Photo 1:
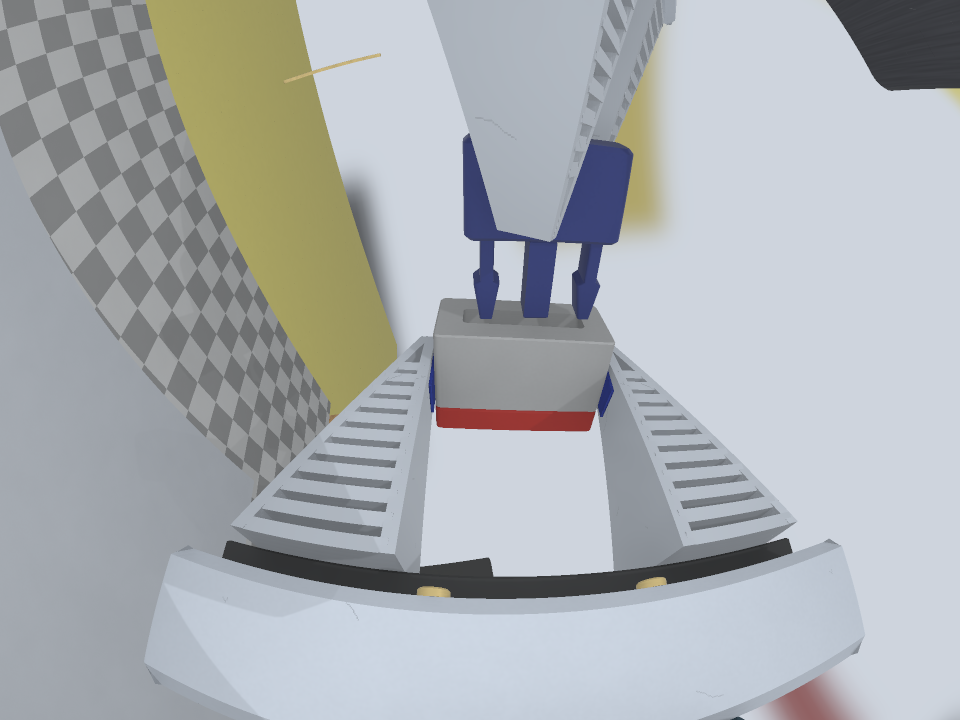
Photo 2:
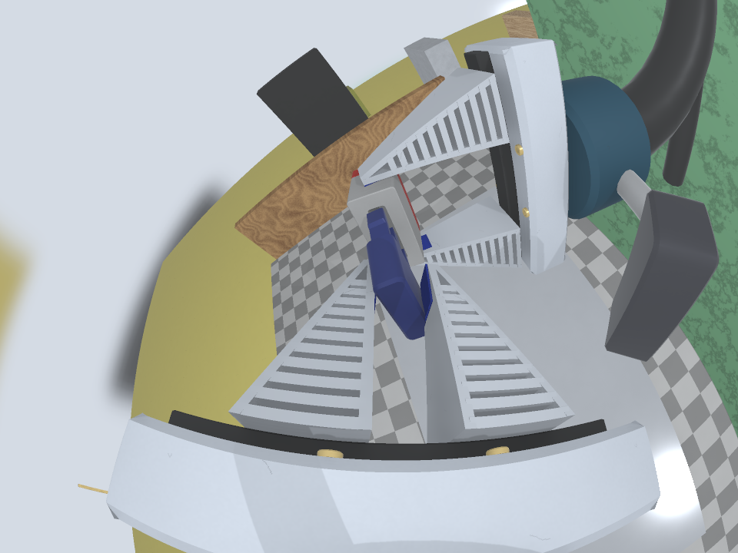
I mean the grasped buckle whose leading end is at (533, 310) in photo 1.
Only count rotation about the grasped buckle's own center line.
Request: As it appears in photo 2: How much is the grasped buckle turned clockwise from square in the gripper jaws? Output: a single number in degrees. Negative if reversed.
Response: -28.1

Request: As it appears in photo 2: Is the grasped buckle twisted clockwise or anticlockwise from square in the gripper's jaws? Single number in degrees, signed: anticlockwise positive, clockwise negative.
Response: 28.1

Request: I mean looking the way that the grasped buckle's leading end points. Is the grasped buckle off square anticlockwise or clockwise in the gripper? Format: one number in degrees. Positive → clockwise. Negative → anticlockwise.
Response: -28.1

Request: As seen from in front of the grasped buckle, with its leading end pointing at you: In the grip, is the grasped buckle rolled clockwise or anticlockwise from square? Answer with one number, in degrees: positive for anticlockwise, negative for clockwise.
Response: -28.1
